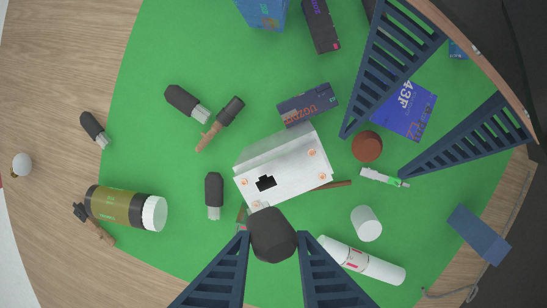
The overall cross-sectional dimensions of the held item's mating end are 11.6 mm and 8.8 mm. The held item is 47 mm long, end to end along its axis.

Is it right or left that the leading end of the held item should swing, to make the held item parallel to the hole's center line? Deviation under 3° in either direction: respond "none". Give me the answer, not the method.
Right
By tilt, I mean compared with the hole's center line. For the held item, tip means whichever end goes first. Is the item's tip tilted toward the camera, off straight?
No.
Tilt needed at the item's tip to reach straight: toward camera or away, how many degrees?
Toward, 11°
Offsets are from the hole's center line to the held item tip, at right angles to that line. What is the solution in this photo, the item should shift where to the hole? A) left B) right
B
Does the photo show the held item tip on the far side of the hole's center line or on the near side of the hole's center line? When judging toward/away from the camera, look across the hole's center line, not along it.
Far side
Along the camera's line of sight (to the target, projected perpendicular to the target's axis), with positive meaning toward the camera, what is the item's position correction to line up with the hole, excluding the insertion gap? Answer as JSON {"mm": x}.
{"mm": 3}
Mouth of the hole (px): (266, 183)
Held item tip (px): (258, 209)
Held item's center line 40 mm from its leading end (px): (275, 244)
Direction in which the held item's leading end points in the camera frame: [-0.22, -0.13, 0.97]
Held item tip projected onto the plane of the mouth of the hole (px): (263, 187)
